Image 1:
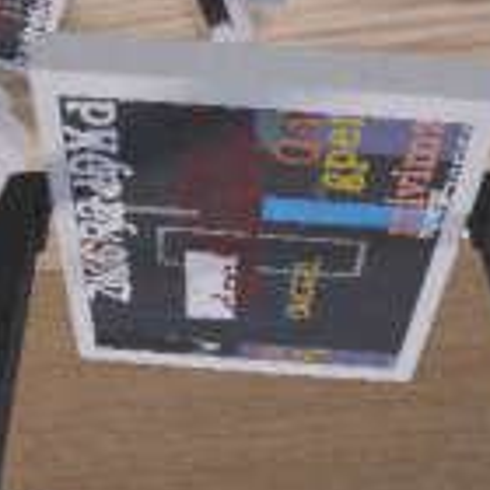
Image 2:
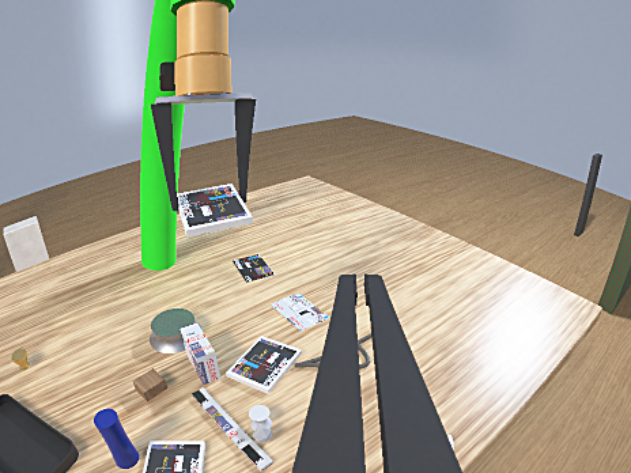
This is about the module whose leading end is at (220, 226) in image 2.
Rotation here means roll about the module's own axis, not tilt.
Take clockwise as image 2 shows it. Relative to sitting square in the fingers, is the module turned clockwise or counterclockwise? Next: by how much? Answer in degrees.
Counterclockwise, 5.1 degrees
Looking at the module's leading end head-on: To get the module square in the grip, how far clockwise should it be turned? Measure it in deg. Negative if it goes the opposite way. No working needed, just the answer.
5.1
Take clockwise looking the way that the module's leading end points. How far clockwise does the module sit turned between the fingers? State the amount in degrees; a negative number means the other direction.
5.1
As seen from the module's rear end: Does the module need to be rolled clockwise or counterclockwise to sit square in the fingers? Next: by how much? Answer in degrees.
Counterclockwise, 5.1 degrees
